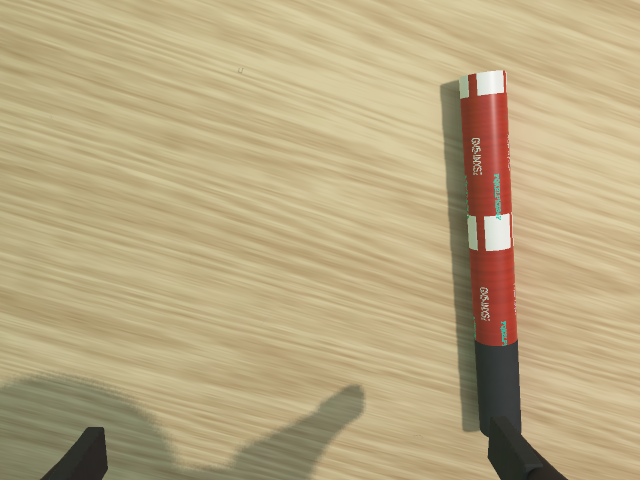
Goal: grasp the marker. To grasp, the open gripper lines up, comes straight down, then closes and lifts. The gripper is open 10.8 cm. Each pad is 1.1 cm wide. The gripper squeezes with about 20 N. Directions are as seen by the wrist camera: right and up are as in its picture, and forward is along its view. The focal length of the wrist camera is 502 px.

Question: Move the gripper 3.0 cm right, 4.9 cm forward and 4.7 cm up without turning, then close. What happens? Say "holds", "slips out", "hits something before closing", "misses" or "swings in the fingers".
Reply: holds

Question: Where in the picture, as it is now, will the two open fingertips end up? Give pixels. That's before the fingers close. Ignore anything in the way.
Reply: (240, 269) and (522, 264)

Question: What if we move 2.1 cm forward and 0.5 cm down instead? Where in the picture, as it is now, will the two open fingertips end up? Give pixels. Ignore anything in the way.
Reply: (134, 438) and (467, 429)

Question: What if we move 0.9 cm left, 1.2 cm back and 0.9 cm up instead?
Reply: (50, 434) and (469, 422)

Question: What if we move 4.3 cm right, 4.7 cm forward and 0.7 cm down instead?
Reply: (274, 415) and (558, 408)

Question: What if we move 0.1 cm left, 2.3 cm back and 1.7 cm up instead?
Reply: (62, 417) and (517, 405)
